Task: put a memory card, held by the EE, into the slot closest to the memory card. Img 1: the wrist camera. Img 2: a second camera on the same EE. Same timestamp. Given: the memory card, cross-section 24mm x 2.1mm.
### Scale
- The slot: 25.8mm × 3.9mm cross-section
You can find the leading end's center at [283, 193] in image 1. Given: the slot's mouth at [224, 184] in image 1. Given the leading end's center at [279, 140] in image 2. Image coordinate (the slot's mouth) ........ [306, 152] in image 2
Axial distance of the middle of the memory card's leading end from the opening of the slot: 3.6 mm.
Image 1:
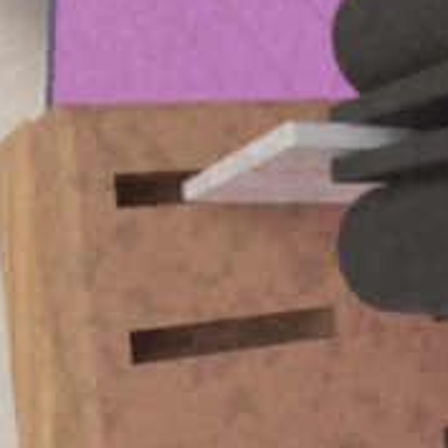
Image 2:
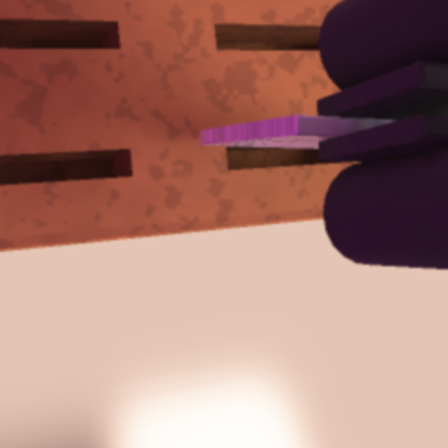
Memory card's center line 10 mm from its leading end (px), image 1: [317, 179]
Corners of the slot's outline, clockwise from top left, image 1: [113, 173], [322, 162], [325, 194], [116, 208]
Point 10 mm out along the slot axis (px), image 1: [255, 176]
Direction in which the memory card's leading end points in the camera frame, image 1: [-0.44, 0.10, 0.89]
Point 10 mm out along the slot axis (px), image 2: [335, 145]
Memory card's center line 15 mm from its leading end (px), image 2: [325, 135]
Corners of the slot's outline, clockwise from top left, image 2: [225, 143], [377, 136], [379, 160], [227, 170]
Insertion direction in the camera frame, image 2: [-0.45, 0.03, 0.89]
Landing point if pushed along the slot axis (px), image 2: [270, 143]
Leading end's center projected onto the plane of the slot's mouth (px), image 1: [271, 196]
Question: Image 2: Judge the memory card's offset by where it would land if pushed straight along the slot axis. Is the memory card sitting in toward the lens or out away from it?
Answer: in
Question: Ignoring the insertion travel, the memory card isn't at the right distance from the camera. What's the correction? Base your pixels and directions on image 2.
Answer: Move it farther from the camera.
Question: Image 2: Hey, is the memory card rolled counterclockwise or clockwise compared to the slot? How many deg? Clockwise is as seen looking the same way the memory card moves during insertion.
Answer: 4° clockwise
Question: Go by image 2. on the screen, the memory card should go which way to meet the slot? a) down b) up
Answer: a
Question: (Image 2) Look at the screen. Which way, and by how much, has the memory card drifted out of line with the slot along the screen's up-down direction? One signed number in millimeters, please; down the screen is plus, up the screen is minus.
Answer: -3 mm
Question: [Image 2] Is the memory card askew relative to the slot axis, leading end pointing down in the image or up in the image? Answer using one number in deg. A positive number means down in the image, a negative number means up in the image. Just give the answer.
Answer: -4
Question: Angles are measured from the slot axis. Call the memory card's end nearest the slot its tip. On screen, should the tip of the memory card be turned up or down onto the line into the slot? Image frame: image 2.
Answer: down
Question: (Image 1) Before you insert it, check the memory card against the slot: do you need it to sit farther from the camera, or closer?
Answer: Closer
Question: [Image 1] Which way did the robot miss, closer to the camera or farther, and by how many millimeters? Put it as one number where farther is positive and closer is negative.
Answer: +5 mm
